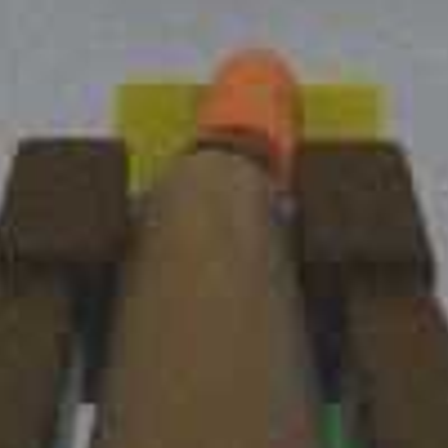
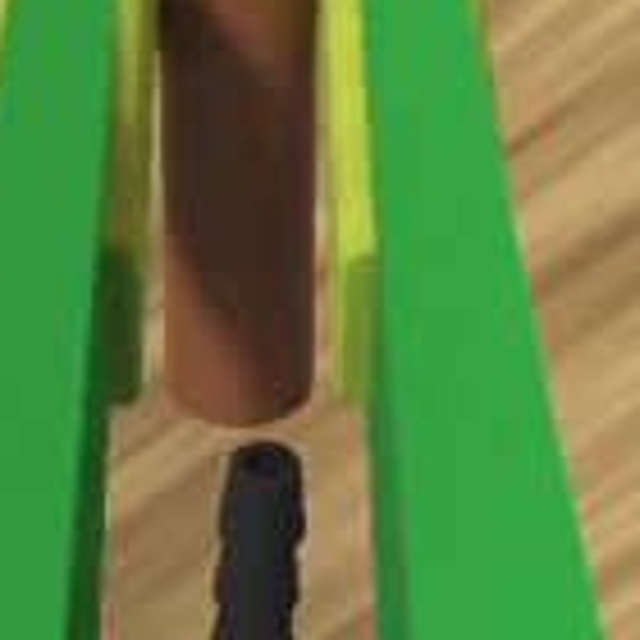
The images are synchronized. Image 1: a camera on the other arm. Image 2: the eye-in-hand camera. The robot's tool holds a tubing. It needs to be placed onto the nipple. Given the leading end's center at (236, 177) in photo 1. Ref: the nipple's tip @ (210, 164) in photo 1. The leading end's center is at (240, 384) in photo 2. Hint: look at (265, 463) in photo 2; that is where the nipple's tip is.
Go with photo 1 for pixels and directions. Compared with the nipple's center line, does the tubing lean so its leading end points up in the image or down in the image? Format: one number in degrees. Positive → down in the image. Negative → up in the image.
1
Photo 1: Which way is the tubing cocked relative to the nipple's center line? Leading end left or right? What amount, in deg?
3° left
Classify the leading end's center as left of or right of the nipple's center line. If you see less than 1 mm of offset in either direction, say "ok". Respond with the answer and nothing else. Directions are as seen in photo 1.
right
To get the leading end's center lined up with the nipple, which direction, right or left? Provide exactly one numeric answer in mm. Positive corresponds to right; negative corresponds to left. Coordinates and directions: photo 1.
-2.7
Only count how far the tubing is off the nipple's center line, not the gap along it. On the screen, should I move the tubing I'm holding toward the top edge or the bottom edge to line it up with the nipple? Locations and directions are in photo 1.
top
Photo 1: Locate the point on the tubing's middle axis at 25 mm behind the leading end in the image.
(245, 131)
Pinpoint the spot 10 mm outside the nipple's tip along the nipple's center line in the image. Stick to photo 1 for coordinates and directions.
(210, 146)
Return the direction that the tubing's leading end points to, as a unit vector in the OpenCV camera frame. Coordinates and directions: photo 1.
[-0.07, 0.06, -1.00]
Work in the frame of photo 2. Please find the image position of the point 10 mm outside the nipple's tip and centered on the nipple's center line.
(273, 364)
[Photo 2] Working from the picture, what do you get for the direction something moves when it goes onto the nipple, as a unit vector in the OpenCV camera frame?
[-0.05, 0.88, 0.47]
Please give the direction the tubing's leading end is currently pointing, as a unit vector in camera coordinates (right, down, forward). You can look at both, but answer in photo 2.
[0.00, 0.89, 0.45]
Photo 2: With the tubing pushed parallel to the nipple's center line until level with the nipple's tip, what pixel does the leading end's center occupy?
(233, 488)
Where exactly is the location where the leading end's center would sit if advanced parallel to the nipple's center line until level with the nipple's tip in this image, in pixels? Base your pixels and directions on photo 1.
(237, 197)
